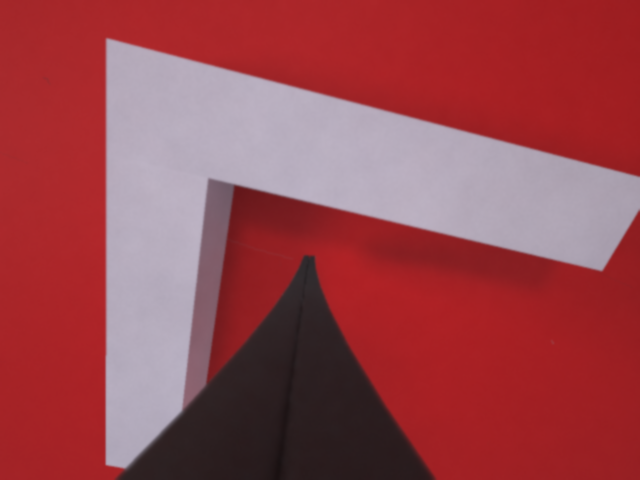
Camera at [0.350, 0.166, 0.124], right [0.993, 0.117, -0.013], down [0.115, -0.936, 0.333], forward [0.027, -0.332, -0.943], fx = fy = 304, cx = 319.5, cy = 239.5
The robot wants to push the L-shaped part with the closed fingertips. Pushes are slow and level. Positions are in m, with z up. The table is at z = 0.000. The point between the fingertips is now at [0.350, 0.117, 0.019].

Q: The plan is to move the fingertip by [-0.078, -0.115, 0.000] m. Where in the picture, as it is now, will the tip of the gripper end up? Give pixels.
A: [128, 459]

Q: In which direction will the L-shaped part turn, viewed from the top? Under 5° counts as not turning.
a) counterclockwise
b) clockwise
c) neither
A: b
